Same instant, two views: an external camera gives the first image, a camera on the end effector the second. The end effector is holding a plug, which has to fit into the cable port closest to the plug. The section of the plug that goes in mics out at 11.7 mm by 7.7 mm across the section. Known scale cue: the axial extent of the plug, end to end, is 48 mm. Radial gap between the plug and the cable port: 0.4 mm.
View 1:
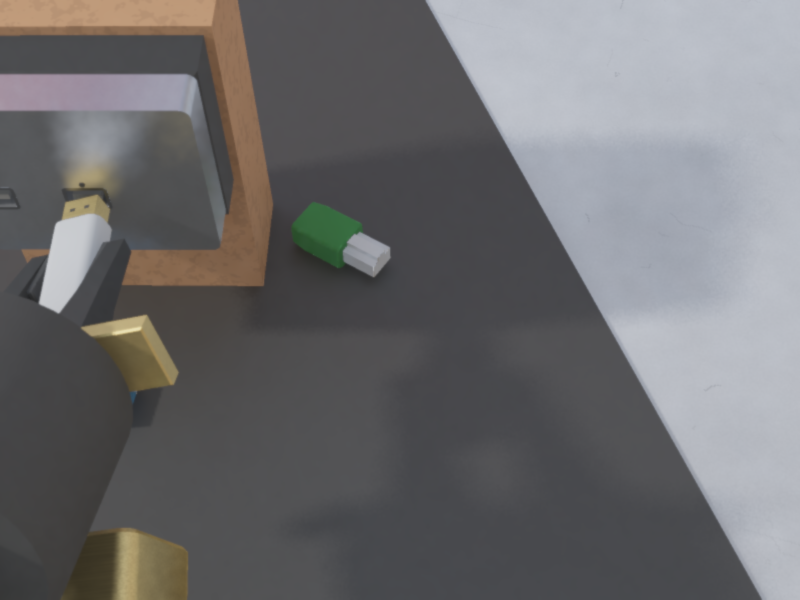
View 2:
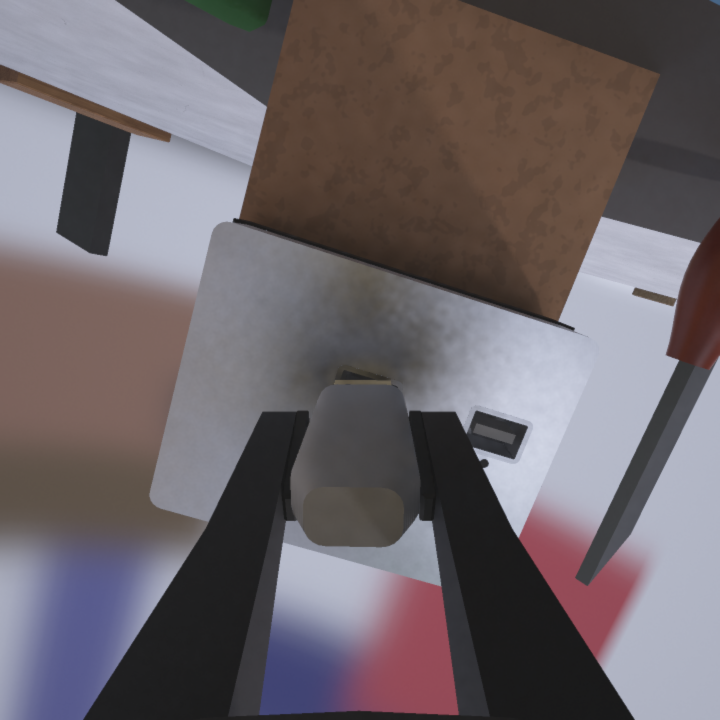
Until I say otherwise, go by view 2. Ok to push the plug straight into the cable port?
Not yet. Roll the plug 17.5° clockwise, as seen from its back end. Then push it straight in.
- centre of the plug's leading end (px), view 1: (87, 205)
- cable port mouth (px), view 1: (87, 198)
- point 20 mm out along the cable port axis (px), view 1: (75, 247)
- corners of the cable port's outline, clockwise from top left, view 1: (64, 190), (103, 190), (109, 207), (71, 207)
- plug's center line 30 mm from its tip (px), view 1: (73, 279)
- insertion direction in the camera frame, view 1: [0.03, -0.81, 0.59]
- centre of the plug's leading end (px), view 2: (362, 397)
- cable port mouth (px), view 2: (365, 395)
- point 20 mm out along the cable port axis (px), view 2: (366, 429)
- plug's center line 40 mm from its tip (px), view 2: (355, 484)
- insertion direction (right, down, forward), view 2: [0.00, -0.23, 0.97]
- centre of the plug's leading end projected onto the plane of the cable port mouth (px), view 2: (362, 393)
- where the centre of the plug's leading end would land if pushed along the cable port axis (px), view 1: (89, 199)

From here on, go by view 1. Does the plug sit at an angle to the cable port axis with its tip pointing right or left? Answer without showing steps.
left

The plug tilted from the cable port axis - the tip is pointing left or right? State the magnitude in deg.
left, 1.6°

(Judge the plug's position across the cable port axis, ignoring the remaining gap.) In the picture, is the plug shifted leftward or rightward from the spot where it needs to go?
It's shifted rightward.
